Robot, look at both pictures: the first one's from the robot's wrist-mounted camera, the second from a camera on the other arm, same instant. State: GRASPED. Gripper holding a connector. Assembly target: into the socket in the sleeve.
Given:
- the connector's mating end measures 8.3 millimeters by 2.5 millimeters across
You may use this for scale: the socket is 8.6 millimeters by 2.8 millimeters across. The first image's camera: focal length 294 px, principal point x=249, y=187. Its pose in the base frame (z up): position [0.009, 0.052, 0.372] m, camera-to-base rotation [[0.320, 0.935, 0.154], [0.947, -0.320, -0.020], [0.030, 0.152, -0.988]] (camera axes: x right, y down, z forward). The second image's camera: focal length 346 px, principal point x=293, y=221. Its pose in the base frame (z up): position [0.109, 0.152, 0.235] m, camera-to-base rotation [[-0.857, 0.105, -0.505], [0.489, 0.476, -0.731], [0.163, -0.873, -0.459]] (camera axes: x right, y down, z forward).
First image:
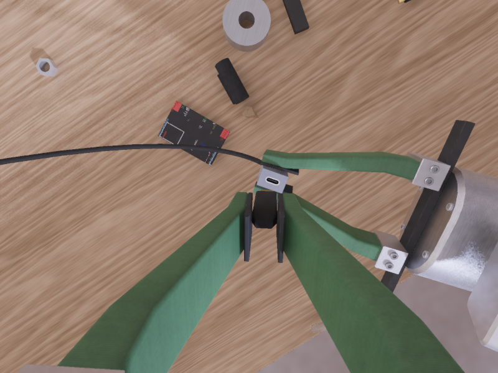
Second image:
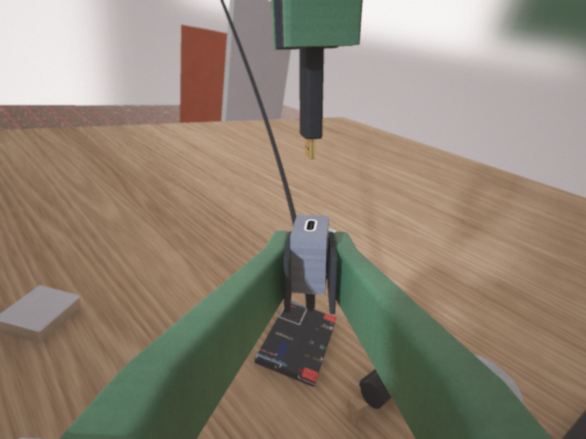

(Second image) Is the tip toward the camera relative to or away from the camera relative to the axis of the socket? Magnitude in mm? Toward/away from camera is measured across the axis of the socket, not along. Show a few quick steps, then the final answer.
The second image: tip at x=310, y=157, socket at x=310, y=225
The first image: tip at x=266, y=191, socket at x=272, y=181
Let g be the gap along the axis, d the offset away from the second image's camera, and s the offset to the right in the second image
s ≈ -0.2 mm
In the second image it looks 23.7 mm out along the axis: 0.9 g + 0.43 d = 23.7
In the first image it looks -4.0 mm across the axis (right is positive): -0.95 d + 0.32 s = -4.0
Solving: g = 24.4 mm, d = 4.1 mm
So: Away, 4.1 mm

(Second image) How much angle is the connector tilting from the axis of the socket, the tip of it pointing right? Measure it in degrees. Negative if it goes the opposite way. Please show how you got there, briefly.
Tip at x=310, y=157
30 mm back along its center line: x=311, y=61
If it were straight, that would be at x=310, y=61
The difference has a component of 0.2 px right
At about 3.22 px/mm, that's 0.2 / 3.22 = 0.1 mm
Its tail end leans asin(0.1 / 30) = 0° that way
So: 0

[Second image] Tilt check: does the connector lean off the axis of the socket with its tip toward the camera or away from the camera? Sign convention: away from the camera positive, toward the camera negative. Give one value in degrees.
-1

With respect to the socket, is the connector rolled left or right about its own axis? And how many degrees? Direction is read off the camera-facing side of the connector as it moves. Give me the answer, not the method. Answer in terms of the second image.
Right, 19°
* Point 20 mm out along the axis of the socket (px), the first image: x=273, y=190
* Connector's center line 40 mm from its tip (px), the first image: x=264, y=218
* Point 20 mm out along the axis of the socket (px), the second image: x=311, y=172
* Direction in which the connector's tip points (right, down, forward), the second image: [0.01, 0.92, 0.40]
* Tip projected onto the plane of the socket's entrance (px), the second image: x=310, y=220
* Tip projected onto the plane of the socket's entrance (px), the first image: x=266, y=179

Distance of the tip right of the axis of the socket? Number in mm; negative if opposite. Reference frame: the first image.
-4.0

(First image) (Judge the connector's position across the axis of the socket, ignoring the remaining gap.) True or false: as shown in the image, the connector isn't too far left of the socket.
False
